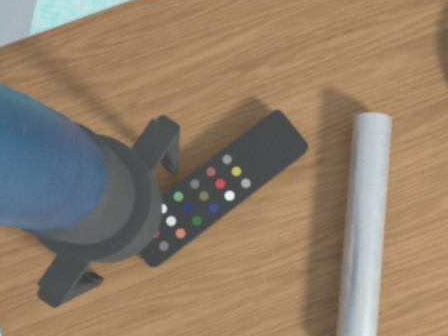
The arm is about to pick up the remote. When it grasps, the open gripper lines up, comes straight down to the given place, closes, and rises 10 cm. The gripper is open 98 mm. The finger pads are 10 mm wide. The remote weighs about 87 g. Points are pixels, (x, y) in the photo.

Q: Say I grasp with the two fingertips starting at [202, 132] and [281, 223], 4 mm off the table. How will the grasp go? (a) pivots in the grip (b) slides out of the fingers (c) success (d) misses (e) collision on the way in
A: c
